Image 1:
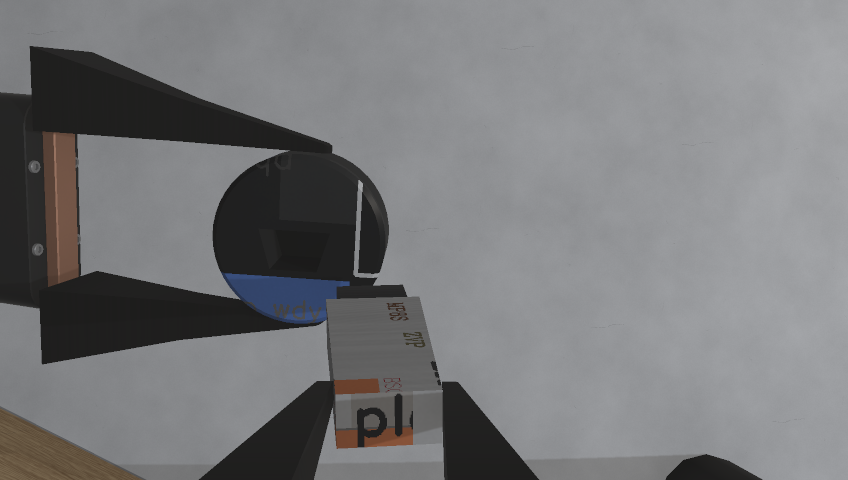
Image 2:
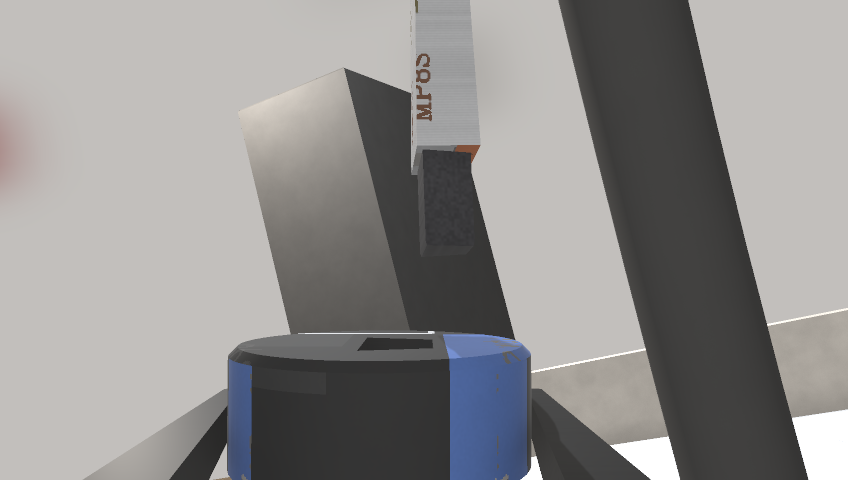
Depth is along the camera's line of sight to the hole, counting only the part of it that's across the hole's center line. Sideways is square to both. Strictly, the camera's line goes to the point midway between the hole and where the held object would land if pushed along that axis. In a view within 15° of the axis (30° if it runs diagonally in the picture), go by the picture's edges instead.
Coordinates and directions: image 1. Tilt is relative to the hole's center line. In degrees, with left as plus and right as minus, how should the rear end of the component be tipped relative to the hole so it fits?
+6°
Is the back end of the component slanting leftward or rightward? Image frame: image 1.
It slants rightward.
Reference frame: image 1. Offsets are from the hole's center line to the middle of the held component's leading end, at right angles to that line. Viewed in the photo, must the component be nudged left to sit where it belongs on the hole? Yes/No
Yes
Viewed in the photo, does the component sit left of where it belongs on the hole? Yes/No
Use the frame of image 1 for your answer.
No
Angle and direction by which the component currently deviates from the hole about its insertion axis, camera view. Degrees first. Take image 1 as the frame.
4° counterclockwise
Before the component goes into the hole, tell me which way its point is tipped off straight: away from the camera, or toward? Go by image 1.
Away
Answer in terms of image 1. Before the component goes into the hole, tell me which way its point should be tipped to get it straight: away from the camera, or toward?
Toward
